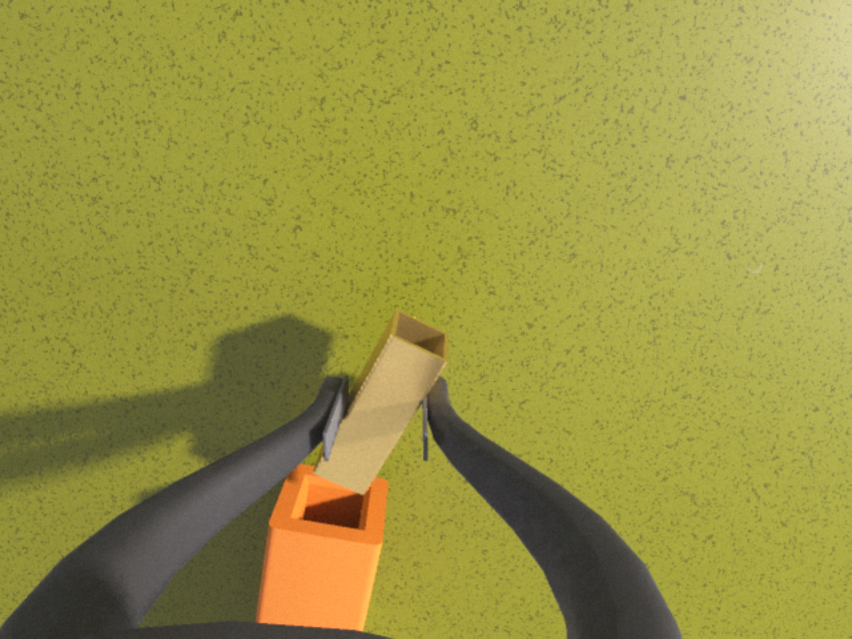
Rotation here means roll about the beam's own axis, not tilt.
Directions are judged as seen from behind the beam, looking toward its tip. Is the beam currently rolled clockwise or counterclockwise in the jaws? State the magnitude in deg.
3° clockwise
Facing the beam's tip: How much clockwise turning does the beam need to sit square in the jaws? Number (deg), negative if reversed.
+3
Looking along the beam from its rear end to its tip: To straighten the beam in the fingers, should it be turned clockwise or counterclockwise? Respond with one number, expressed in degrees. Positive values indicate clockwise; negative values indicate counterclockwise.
-3
